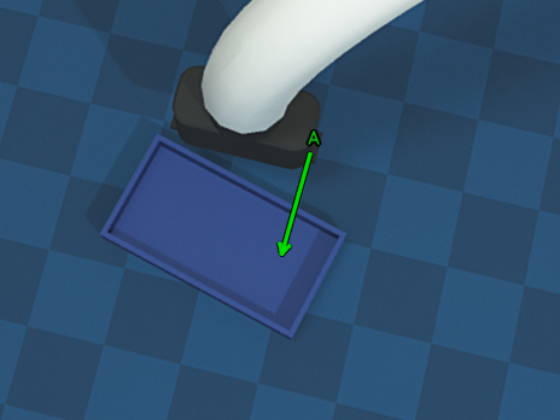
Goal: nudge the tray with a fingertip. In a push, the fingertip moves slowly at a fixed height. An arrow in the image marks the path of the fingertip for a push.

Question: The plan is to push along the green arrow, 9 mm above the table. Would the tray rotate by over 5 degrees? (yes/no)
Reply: yes
